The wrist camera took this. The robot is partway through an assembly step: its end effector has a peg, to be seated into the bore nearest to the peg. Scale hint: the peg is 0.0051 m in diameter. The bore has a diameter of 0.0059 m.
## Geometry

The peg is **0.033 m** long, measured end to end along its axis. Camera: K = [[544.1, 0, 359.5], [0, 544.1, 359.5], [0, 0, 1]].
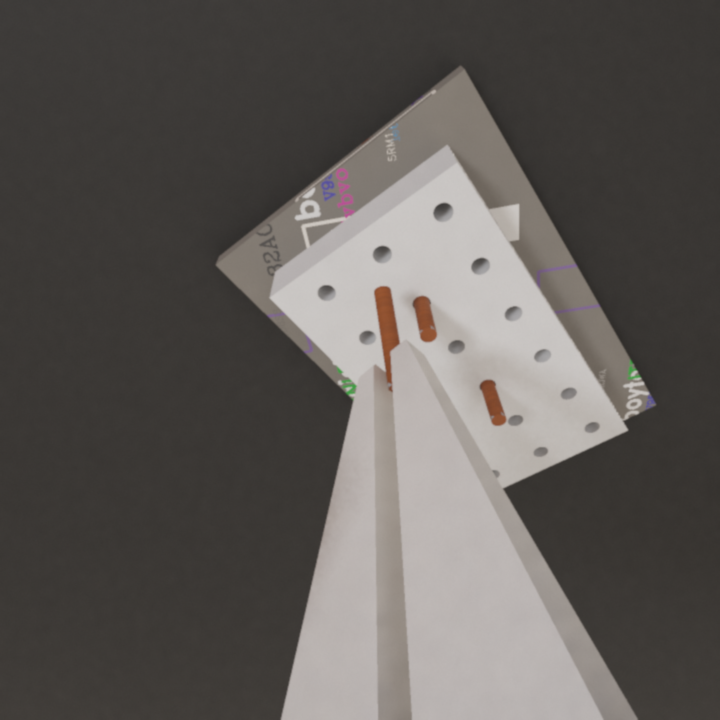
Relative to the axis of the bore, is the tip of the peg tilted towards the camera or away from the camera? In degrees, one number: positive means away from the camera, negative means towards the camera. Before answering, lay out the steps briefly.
If it were straight, the peg would be seen about 30° from end-on
It's seen about 51° from end-on
Its rear end leans 51 - 30 = 21° away from the camera, so its tip points towards the camera
So: -21
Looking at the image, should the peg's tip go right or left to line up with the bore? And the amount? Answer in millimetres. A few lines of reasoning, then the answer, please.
Tip at (382, 291), bore at (382, 254)
Gap along the axis ≈ 10.2 mm
Pushed straight in, it lands at (380, 274)
Its miss has a component of 3.8 px left
Scale that way ≈ 3.3 px/mm
Offset = 3.8 / 3.3 = 1.2 mm
So: right, 1.2 mm
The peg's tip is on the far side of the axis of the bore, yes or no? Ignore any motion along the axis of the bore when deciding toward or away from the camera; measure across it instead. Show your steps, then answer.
Tip at (382, 291), bore at (382, 254)
Gap along the axis ≈ 10.2 mm
Pushed straight in, it lands at (380, 274)
Its miss has a component of 20.0 px away from the camera
Scale that way ≈ 2.97 px/mm
Offset = 20.0 / 2.97 = 6.7 mm
So: yes
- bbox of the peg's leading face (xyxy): [373, 285, 391, 297]
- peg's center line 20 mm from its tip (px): (391, 348)
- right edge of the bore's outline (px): (392, 253)
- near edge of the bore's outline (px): (381, 245)
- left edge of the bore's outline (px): (372, 255)
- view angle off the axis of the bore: 26°
